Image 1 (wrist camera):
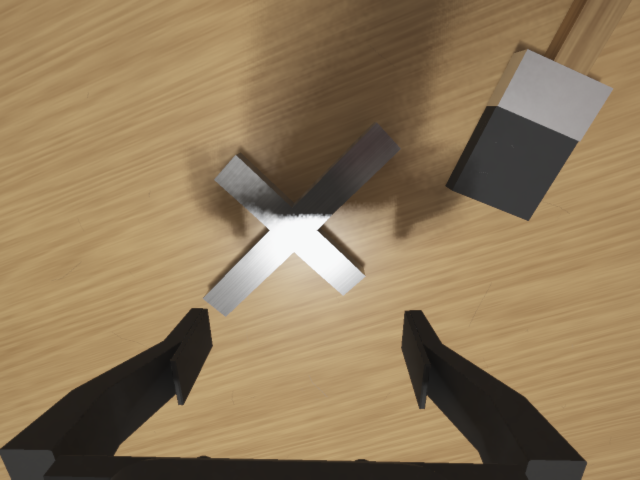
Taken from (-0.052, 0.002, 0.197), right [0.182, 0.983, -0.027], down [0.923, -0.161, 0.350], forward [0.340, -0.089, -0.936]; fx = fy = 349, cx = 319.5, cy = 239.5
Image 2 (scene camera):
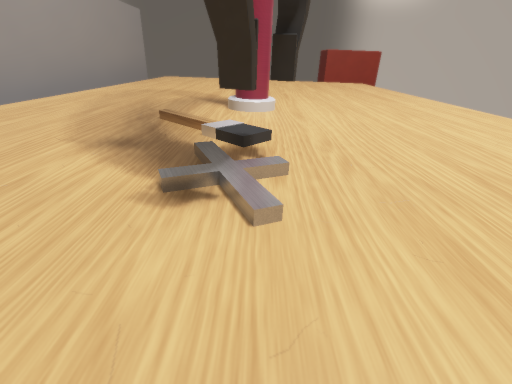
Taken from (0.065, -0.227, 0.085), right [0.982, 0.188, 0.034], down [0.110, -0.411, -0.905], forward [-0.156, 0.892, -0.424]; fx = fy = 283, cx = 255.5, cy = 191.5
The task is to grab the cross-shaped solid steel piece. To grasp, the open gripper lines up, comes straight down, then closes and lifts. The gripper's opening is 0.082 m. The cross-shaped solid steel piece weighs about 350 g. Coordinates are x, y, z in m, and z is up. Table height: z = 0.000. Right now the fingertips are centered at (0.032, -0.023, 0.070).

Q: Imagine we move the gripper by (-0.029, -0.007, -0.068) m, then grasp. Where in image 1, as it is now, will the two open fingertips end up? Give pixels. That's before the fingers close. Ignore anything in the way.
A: (221, 219) and (361, 220)

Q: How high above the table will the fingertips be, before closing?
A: 0.002 m

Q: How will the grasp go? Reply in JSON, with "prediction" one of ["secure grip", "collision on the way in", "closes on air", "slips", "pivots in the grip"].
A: {"prediction": "secure grip"}

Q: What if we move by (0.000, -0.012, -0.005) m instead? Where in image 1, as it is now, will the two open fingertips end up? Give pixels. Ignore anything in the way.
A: (188, 324) and (373, 326)

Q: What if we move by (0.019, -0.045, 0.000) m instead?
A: (129, 376) and (307, 378)

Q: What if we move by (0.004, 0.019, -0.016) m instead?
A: (262, 308) and (437, 310)

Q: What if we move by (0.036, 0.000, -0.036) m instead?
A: (249, 342) and (396, 344)
